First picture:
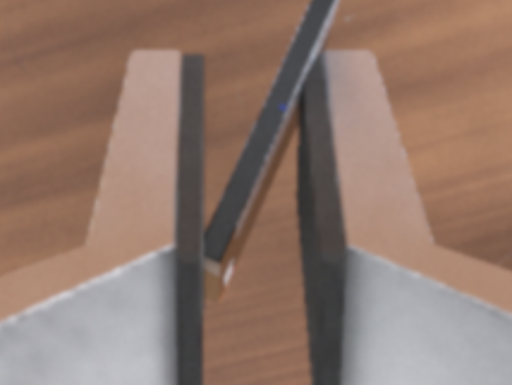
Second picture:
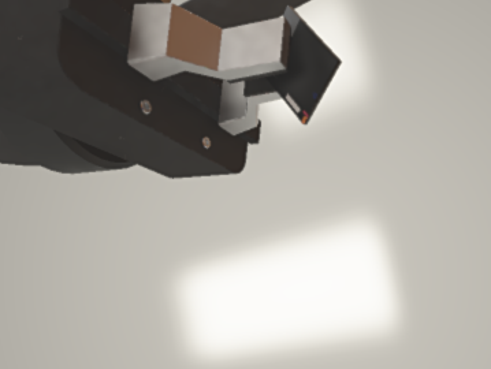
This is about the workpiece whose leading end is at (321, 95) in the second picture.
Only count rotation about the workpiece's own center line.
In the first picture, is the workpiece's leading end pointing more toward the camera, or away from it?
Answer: Away
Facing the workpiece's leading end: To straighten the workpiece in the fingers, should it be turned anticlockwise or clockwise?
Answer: Clockwise
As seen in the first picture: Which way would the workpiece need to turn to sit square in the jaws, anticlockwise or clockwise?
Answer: Anticlockwise
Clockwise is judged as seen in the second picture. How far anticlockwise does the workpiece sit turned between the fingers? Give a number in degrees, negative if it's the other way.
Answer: 25
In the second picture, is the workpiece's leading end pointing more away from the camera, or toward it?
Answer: Toward
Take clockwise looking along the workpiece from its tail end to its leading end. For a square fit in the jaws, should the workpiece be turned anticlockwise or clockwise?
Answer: Anticlockwise
